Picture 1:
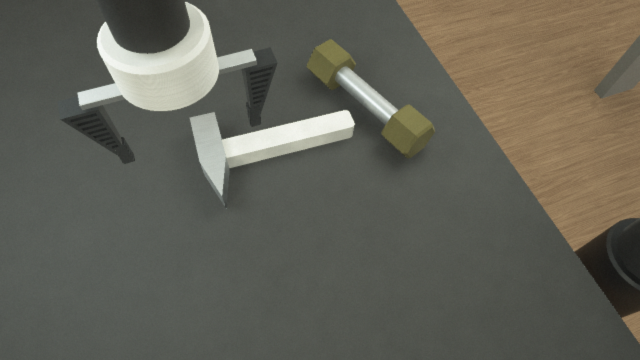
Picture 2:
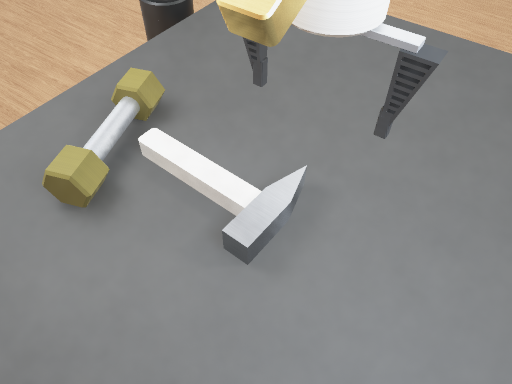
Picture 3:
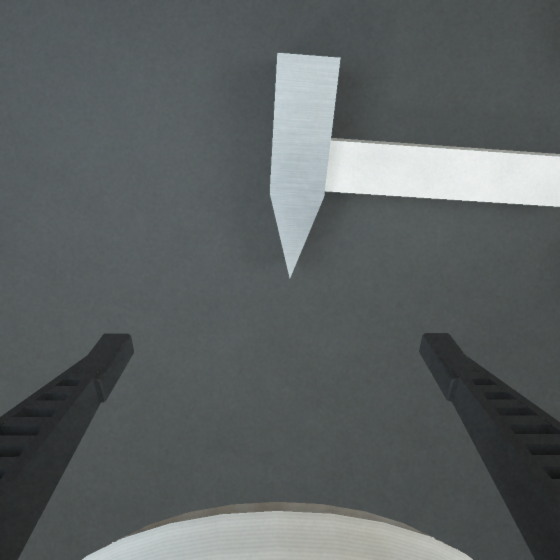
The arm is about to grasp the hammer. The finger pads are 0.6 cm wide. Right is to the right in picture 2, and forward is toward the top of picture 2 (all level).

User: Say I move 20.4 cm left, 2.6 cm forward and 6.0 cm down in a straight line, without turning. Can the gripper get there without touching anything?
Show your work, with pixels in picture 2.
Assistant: Path of the gripper's tip: (316, 107) to (103, 137)
Height above the table: 11.9 cm to 5.8 cm
Nothing is in the way.
Answer: Yes
